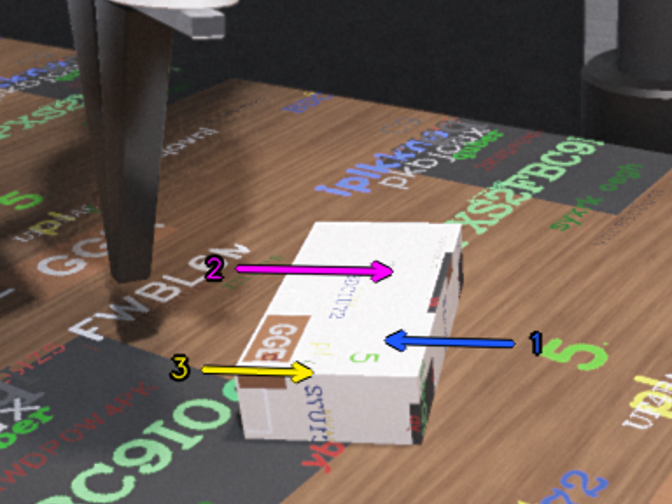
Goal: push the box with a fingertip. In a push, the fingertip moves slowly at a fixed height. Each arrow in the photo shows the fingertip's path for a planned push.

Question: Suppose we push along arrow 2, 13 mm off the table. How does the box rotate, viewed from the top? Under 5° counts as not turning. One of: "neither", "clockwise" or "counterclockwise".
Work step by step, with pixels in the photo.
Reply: The push goes from [238, 268] to [388, 271].
In the photo, it goes mostly right.
The center of mass is at [363, 321].
The push's line passes above the center of mass.
Pushing right, above the center of mass, turns it clockwise.
Answer: clockwise
